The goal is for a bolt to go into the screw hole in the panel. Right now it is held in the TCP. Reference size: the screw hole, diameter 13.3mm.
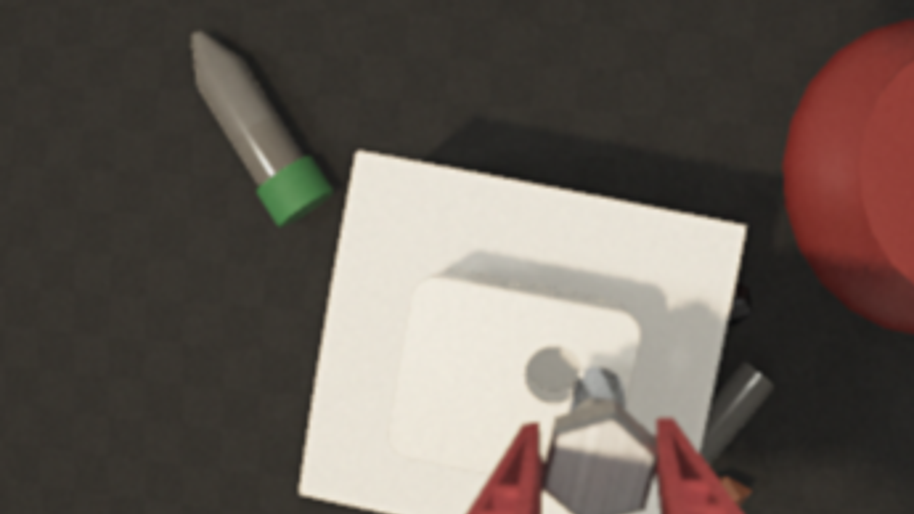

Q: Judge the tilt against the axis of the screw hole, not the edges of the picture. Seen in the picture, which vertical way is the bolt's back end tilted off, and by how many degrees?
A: Down, 5°

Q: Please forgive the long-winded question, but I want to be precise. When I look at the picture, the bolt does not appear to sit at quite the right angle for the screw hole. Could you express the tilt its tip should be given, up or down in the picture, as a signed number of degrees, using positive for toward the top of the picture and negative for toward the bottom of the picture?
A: -5°

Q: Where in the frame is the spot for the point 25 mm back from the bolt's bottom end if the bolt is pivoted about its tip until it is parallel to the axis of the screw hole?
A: (602, 414)

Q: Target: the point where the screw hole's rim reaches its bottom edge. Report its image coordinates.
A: (553, 404)

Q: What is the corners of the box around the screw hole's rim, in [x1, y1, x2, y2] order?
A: [523, 345, 583, 404]

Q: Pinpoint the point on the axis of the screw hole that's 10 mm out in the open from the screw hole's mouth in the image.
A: (553, 382)

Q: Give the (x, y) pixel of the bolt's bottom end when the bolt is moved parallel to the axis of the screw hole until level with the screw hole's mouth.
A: (596, 388)

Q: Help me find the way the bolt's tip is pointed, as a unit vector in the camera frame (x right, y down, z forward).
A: [0.00, -0.12, 0.99]

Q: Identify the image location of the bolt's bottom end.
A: (597, 391)

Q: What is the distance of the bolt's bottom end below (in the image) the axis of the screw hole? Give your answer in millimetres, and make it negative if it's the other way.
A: 3.2

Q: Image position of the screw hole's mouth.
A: (553, 374)

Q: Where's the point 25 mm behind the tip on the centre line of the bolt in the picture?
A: (598, 424)

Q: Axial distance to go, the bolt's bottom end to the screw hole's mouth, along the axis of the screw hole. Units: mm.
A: Unclear when looking along the axis: roughly 0 to 17 mm. A look from the side would settle it.

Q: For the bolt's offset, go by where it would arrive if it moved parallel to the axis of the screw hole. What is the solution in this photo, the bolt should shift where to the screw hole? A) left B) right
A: A

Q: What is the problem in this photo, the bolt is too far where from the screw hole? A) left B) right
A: B

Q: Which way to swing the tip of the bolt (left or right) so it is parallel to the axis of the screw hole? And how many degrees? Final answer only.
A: 2° left

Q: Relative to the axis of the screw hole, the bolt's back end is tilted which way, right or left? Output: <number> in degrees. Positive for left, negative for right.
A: 2
